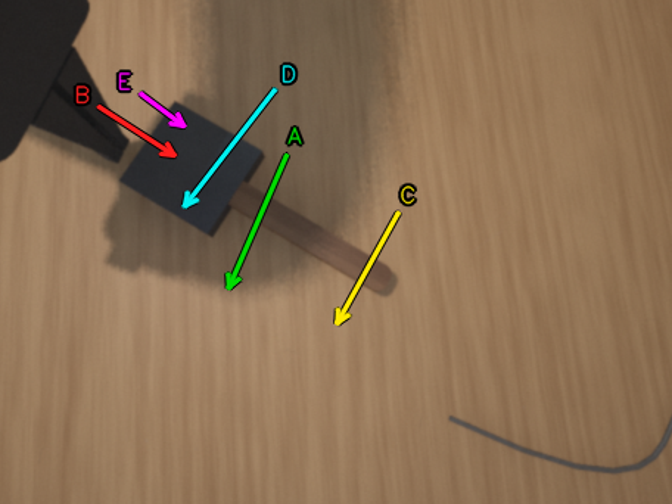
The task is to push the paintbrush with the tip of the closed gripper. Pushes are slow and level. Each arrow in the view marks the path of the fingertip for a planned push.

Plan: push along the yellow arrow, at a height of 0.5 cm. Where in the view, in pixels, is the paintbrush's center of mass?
[233, 192]

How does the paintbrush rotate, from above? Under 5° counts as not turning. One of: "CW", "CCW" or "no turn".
CW
